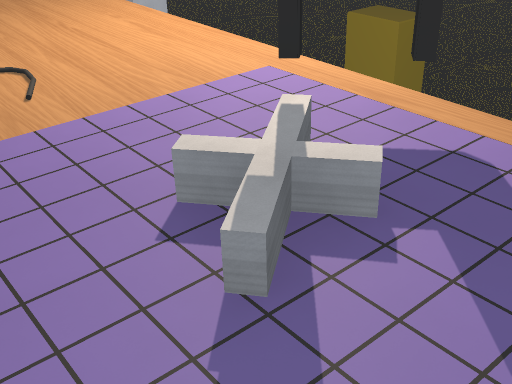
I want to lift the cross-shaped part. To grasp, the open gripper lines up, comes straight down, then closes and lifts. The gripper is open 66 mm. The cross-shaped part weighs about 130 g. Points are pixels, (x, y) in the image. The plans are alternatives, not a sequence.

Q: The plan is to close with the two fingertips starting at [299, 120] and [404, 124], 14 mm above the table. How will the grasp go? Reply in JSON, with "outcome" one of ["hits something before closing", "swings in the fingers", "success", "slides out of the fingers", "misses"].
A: {"outcome": "hits something before closing"}

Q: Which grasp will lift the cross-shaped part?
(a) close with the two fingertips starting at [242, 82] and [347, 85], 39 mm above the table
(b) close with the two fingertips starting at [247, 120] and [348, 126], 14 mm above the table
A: (b)

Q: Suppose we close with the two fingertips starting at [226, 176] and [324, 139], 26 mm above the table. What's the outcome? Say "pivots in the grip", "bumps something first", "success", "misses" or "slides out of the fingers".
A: success

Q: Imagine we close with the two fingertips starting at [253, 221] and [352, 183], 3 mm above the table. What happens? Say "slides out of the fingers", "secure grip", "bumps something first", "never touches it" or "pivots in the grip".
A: bumps something first

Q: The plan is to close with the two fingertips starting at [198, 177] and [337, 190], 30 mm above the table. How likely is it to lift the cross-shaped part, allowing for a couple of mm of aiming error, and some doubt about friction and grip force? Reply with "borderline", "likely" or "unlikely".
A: borderline
